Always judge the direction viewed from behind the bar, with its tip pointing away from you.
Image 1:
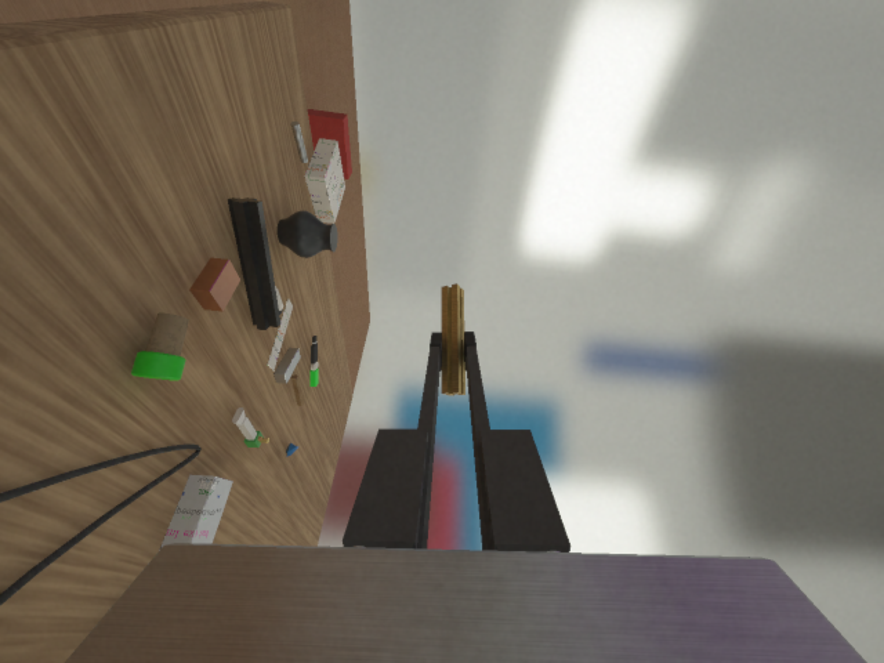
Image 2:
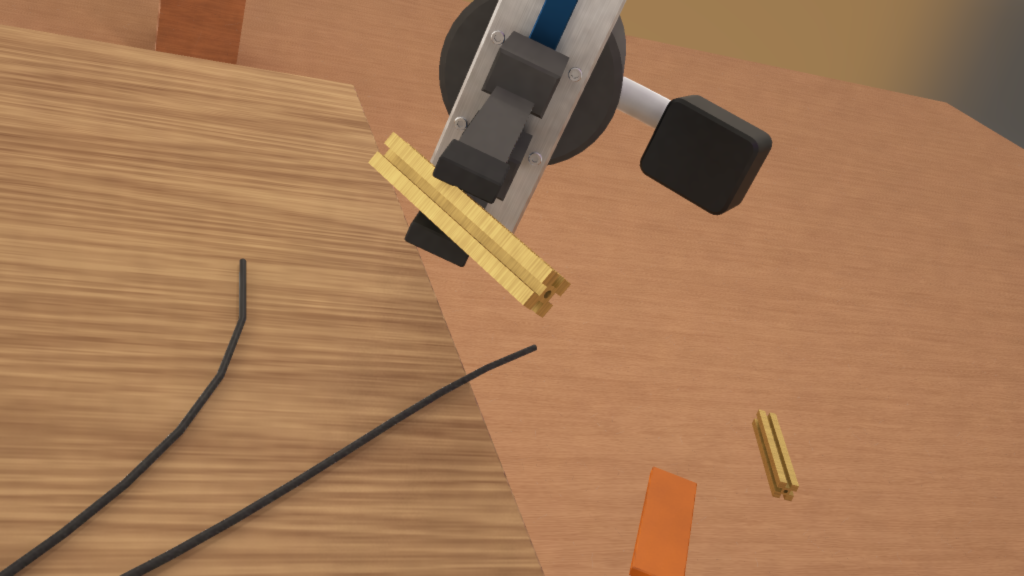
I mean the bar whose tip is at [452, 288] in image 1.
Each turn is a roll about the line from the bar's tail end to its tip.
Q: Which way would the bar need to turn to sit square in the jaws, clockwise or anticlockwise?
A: clockwise

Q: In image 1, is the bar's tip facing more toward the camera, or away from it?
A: away
